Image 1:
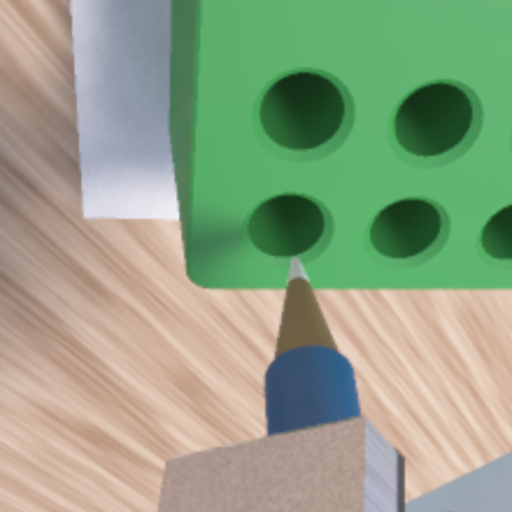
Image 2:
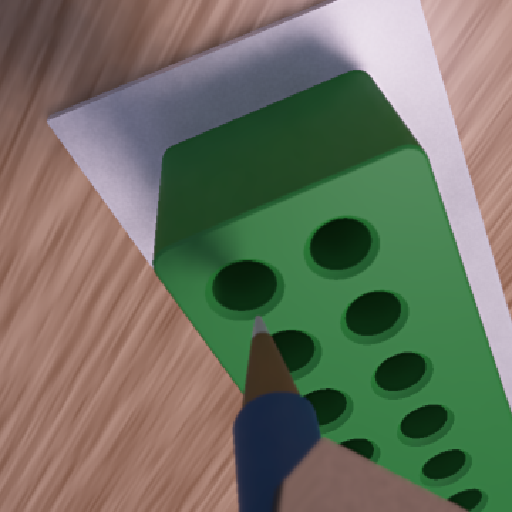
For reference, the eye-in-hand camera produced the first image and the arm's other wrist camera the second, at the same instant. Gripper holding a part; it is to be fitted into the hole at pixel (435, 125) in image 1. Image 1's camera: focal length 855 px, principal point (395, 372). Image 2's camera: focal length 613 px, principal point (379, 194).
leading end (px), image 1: (295, 260)
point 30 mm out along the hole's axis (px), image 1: (492, 235)
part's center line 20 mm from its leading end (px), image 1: (304, 339)
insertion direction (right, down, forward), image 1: [-0.24, -0.71, 0.66]
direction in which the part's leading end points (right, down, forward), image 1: [-0.15, -0.68, 0.72]
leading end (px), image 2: (258, 318)
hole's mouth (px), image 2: (375, 317)
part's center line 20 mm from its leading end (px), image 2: (269, 387)
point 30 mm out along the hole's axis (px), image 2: (413, 421)
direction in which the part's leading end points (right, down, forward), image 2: [-0.26, -0.40, 0.88]
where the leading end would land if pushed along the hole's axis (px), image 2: (253, 284)
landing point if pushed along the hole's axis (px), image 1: (285, 221)
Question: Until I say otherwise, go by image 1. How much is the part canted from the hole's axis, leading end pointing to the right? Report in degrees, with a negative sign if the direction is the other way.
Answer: 4
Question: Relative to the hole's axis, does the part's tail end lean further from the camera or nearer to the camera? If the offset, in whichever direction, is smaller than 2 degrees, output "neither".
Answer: nearer
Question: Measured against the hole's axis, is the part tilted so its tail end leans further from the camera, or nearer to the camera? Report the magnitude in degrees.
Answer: 5 degrees nearer
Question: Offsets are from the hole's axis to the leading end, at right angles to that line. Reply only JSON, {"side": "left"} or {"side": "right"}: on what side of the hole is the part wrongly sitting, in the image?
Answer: {"side": "left"}
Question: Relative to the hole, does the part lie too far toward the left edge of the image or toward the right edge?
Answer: It lies too far toward the left edge.
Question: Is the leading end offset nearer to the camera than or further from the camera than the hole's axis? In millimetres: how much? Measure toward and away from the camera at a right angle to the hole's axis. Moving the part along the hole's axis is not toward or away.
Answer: 7 mm further
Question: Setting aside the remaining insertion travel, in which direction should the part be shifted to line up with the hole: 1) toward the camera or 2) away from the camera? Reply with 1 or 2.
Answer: 1
